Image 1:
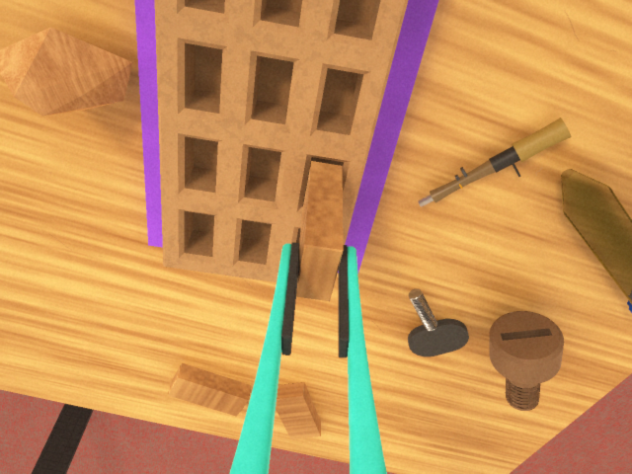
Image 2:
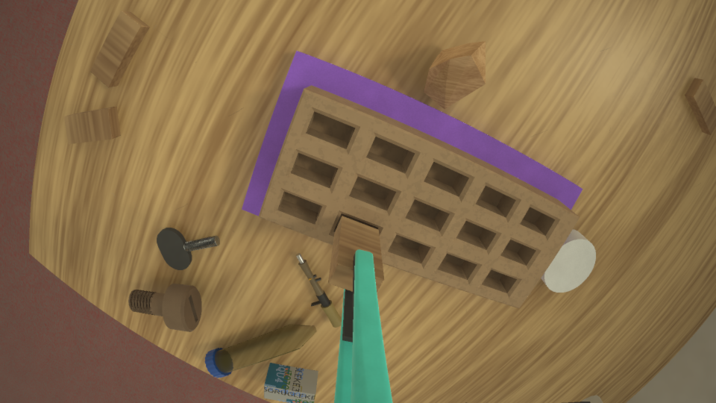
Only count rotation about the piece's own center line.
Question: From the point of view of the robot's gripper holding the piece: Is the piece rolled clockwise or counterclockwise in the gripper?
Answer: Clockwise
